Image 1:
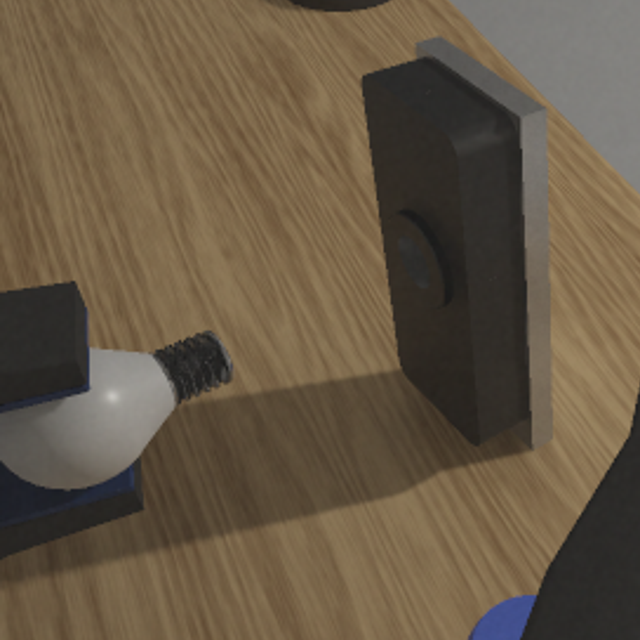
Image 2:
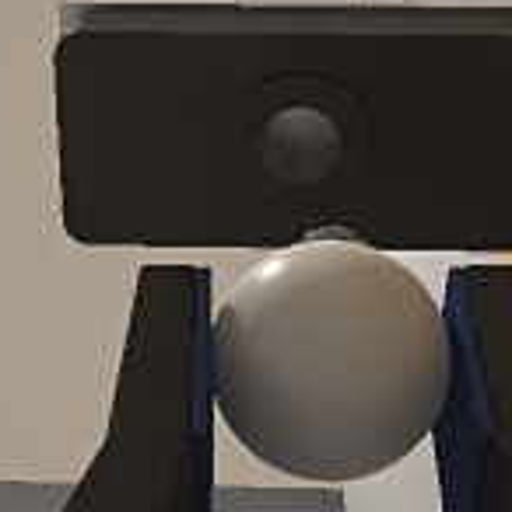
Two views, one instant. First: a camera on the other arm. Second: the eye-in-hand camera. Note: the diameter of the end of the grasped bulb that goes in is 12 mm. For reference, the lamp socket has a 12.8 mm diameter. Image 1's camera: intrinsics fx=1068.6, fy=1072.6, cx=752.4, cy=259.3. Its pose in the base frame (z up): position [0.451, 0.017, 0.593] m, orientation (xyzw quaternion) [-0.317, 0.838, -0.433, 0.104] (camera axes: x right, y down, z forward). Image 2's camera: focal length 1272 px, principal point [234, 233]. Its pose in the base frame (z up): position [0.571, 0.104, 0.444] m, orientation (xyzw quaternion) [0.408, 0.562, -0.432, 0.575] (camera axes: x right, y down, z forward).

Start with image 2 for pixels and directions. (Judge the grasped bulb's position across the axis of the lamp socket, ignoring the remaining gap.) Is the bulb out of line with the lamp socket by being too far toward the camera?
No

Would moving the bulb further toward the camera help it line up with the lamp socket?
Yes

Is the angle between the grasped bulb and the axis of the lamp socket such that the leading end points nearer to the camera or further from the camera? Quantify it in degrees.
Further, 4°

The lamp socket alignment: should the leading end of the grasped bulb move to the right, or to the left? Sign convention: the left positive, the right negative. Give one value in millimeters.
+3.8

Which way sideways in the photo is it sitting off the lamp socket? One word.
right

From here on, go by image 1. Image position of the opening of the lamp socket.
[414, 262]

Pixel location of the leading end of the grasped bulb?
[219, 355]

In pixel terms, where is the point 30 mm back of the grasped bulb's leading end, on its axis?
[58, 424]

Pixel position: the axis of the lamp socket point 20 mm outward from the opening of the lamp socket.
[329, 297]

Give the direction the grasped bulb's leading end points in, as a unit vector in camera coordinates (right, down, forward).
[0.65, -0.36, 0.67]

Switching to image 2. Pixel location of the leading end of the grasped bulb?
[333, 268]

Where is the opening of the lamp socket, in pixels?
[300, 145]

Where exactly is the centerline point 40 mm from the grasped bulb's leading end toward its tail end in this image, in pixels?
[326, 416]

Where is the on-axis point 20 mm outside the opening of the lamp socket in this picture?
[301, 191]

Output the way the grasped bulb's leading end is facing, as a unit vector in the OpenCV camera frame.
[0.09, -0.34, 0.94]

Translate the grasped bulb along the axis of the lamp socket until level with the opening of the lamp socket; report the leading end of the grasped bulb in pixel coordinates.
[324, 154]

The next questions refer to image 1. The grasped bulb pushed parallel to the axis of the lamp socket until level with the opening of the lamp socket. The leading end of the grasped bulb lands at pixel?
[412, 272]

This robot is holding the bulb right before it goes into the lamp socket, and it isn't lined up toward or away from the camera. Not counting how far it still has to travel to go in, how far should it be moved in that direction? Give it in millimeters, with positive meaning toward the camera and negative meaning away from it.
+3.6 mm

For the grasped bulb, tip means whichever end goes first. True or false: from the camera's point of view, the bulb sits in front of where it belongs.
False

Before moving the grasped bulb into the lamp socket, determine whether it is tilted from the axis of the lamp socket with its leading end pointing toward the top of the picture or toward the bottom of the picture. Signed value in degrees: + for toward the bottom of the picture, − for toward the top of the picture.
0

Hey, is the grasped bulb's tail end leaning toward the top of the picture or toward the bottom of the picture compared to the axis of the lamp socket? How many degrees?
0°
